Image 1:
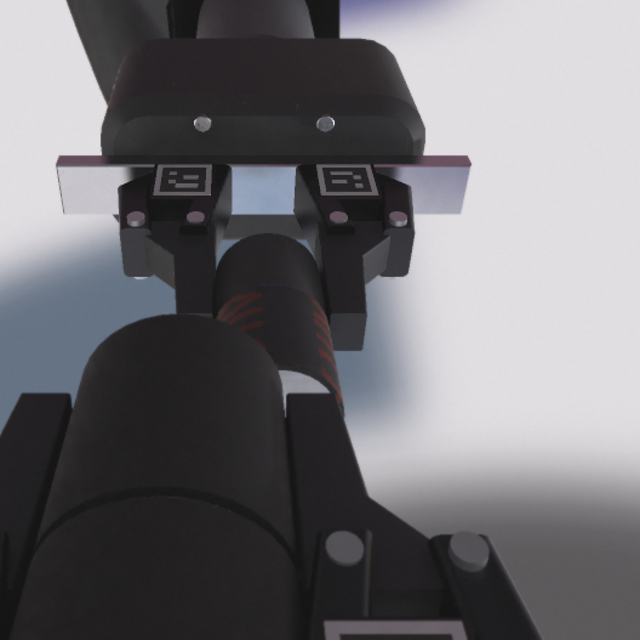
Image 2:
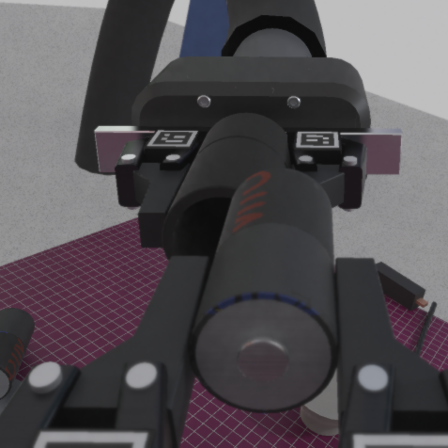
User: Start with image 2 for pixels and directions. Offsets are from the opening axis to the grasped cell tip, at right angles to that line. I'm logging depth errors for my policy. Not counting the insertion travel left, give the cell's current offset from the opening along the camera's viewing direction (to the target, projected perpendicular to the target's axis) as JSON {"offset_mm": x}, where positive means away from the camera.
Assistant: {"offset_mm": -18}
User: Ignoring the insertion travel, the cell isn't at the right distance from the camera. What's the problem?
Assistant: It's too close to the camera.
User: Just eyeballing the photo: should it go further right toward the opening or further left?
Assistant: It should go further left.
